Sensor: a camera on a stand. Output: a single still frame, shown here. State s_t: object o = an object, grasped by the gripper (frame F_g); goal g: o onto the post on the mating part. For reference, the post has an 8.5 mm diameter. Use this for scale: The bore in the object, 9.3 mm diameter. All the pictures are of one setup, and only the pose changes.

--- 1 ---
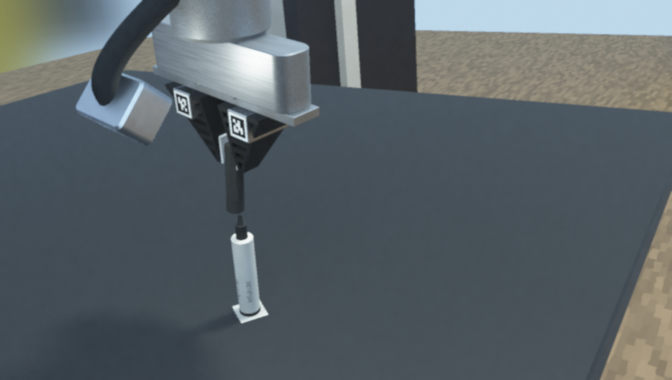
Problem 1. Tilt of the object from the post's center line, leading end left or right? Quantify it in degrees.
left, 4 degrees

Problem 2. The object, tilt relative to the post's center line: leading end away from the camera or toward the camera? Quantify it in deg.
toward, 3 degrees

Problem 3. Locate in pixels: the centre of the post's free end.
x=239, y=215

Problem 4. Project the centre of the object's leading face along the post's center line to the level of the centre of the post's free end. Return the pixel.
x=236, y=215

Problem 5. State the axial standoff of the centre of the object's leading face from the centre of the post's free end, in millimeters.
5 mm

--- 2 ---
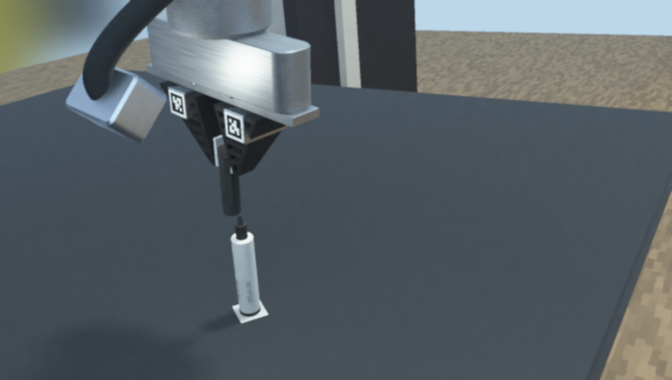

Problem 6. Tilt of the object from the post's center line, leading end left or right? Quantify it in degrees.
left, 2 degrees

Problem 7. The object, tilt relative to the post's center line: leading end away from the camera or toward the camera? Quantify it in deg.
away, 4 degrees

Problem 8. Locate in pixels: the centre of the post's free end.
x=239, y=215

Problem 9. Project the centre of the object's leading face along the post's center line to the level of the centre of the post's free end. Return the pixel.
x=233, y=222

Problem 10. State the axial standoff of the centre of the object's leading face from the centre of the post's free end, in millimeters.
9 mm
